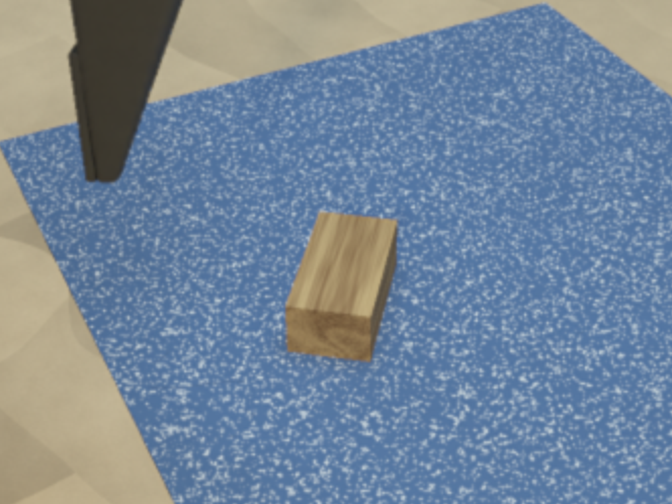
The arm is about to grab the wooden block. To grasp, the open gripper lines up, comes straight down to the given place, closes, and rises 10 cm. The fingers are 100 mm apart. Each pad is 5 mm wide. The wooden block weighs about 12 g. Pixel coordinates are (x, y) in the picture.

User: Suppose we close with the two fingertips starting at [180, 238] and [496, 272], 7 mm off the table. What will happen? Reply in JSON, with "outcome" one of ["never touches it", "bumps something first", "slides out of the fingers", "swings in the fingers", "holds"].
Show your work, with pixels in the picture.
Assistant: Way in: clear.
The fingers overlap it by 11 mm from their tips.
Width at the pads: 24 mm
Once gripped, the pads press on it about 5° from head-on.
Weight: about 12 g
Center of mass: [344, 283], 15 mm horizontally from the middle of where it's gripped
The pads can hold that.
Answer: {"outcome": "holds"}
